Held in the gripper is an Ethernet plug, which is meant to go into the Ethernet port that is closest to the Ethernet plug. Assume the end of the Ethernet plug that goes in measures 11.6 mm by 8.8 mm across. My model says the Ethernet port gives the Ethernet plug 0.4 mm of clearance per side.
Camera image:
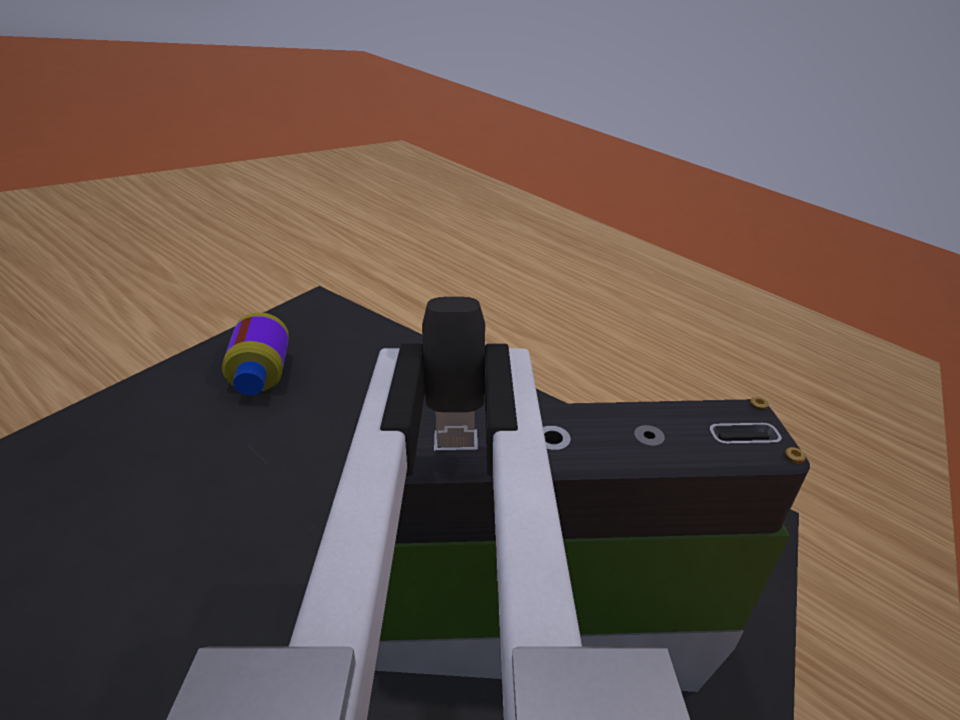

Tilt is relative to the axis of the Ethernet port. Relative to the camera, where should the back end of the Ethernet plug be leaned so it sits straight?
Toward the camera
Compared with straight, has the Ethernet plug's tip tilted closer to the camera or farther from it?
Closer to the camera.
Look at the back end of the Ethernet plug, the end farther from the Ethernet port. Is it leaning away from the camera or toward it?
Away
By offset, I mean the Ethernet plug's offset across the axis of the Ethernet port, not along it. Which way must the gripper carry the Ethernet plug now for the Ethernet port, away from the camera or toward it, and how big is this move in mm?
Away from the camera, 9 mm.
